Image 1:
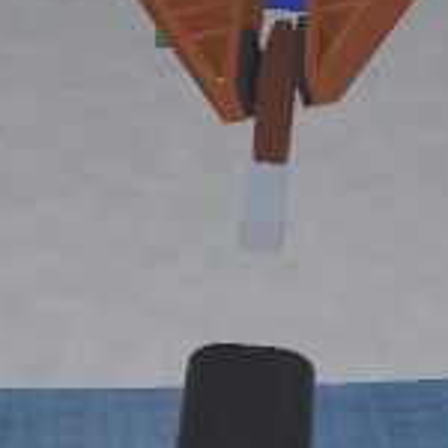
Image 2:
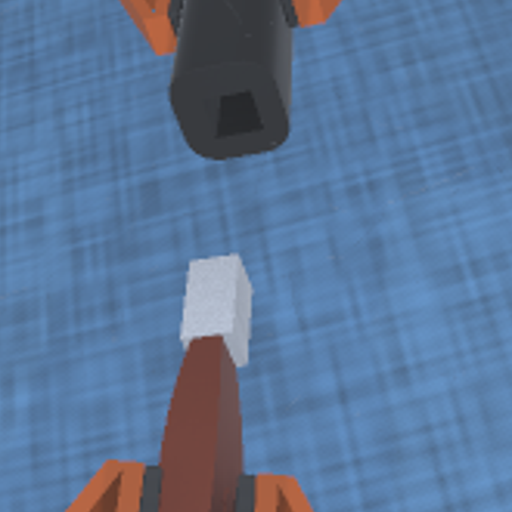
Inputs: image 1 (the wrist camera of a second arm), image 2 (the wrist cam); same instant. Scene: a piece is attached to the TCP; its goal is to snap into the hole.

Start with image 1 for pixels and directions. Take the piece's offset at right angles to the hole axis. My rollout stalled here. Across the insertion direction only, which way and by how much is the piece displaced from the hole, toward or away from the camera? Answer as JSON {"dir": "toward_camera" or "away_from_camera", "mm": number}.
{"dir": "away_from_camera", "mm": 1.4}

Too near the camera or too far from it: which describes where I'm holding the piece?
Too far from it.

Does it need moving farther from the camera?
No.
